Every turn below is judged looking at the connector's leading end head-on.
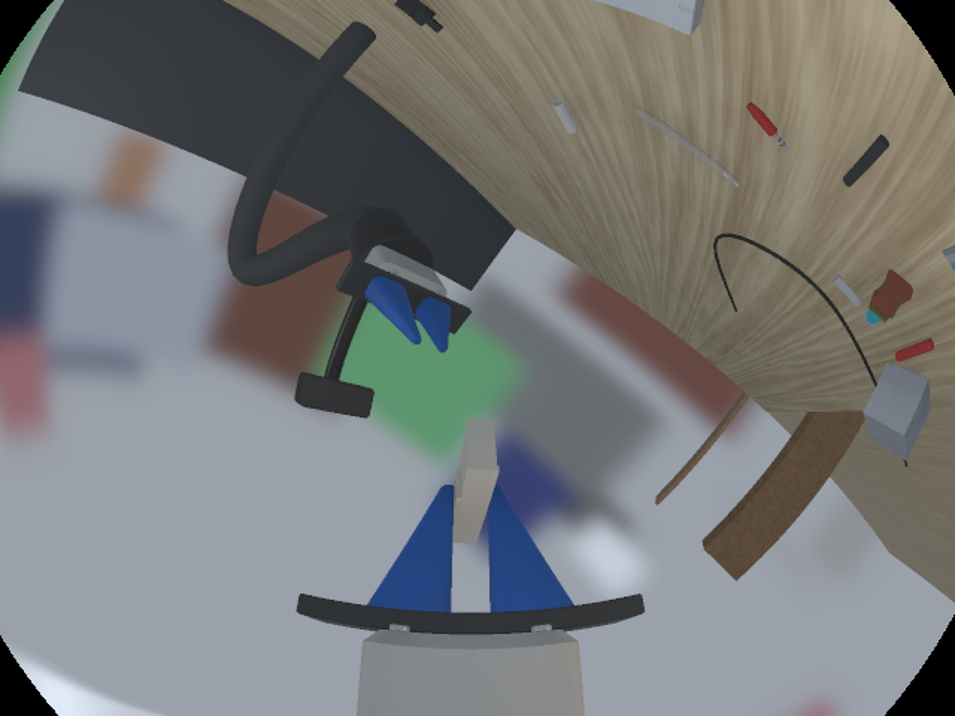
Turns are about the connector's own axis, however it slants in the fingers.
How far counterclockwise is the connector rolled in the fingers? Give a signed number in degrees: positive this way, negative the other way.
9
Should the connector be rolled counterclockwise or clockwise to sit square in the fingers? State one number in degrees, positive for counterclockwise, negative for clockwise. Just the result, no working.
-9
